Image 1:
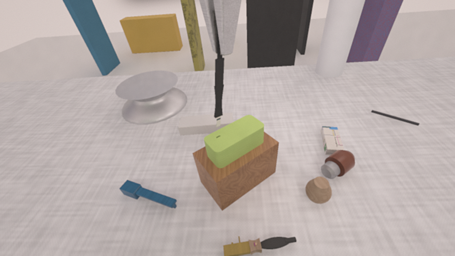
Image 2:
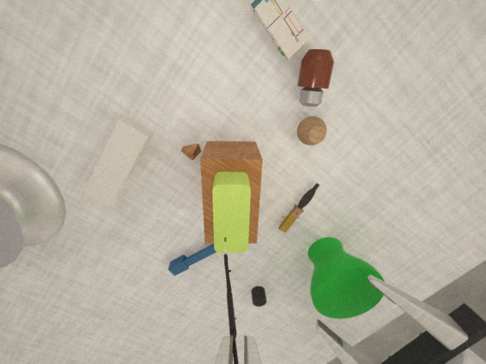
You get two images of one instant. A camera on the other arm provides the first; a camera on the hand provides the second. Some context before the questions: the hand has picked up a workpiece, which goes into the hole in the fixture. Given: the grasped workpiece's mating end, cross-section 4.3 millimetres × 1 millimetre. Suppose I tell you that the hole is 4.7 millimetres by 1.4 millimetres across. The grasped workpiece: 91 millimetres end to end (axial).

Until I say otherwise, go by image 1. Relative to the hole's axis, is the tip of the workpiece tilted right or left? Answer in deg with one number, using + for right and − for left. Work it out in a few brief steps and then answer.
Tip at [218, 125]
50 mm back along its center line: [219, 72]
If it were straight, that would be at [210, 72]
The difference has a component of 9.1 px right
At about 1.39 px/mm, that's 9.1 / 1.39 = 6.5 mm
Its tail end leans asin(6.5 / 50) = 7° that way, so its tip points left
Answer: -7
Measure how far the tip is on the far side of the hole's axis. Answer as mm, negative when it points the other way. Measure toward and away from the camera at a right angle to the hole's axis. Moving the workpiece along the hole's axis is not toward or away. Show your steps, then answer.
Image 1: tip at [218, 125], hole at [218, 136]
Image 2: tip at [224, 249], hole at [225, 239]
Let g be the gap along the axis, d the offset away from image 1's camera, and s the offset to the right in image 1
s ≈ 1.5 mm
In image 1 it looks 9.5 mm out along the axis: 0.74 g + 0.67 d = 9.5
In image 2 it looks 6.3 mm out along the axis: 0.63 g - 0.34 d - 0.7 s = 6.3
Solving: g = 12.1 mm, d = 0.8 mm
Answer: +0.8
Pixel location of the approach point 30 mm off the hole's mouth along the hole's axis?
[213, 110]
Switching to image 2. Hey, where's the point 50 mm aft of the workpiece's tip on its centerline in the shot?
[231, 312]
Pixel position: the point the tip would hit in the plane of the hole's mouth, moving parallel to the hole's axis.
[225, 237]
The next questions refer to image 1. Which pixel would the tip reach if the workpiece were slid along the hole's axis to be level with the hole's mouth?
[219, 135]
